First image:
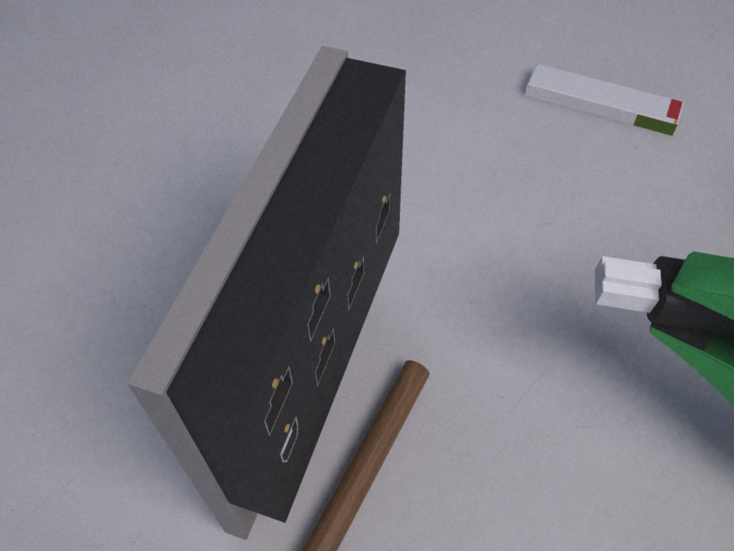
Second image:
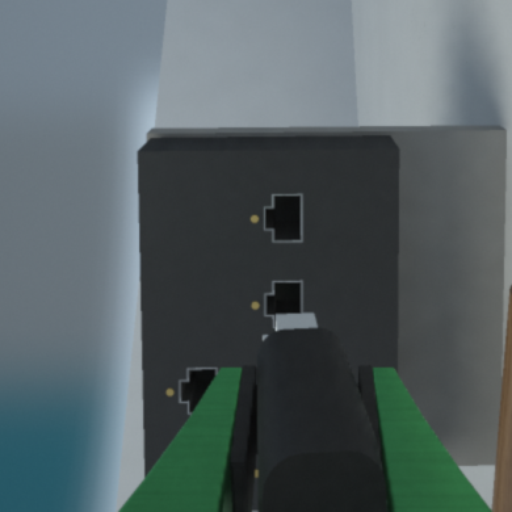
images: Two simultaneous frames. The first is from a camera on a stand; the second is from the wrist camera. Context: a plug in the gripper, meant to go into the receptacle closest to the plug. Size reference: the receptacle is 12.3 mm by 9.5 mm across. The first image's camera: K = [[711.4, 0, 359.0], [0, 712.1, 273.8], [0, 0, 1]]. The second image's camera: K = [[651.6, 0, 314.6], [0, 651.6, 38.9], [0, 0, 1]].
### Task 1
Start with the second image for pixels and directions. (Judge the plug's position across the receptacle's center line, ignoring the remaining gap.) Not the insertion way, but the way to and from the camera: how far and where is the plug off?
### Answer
0.7 mm too far from the camera
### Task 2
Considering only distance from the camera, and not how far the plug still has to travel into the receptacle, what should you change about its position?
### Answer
Move it closer to the camera
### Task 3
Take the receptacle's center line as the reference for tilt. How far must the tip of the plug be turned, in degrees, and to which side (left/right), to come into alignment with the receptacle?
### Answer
3 degrees, right
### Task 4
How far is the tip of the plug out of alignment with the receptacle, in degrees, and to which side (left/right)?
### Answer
3 degrees, left
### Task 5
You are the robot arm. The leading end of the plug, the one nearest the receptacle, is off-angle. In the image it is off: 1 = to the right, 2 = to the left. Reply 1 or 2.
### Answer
2
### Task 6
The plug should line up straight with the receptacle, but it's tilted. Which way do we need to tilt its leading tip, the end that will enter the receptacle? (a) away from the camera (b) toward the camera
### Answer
b
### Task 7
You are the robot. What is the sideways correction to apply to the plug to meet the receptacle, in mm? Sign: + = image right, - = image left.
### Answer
-1.7 mm
